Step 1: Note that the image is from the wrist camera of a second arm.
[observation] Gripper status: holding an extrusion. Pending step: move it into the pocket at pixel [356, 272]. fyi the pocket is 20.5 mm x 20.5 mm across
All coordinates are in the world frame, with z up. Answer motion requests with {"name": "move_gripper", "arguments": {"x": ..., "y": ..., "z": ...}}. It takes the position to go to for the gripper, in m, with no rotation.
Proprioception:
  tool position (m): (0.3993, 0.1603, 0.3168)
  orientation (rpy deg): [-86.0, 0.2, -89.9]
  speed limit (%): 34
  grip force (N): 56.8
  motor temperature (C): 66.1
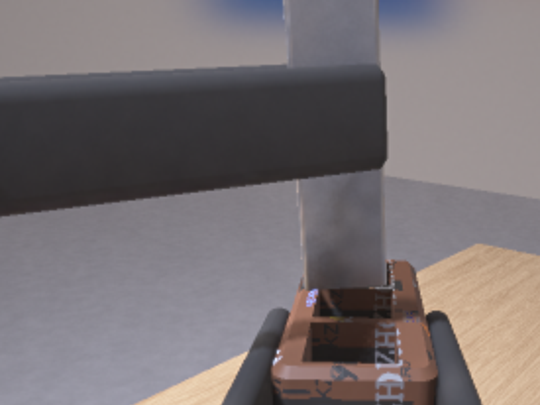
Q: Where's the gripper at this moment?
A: (0.3993, 0.1603, 0.3168)
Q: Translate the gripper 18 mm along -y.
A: {"name": "move_gripper", "arguments": {"x": 0.3993, "y": 0.1423, "z": 0.3168}}
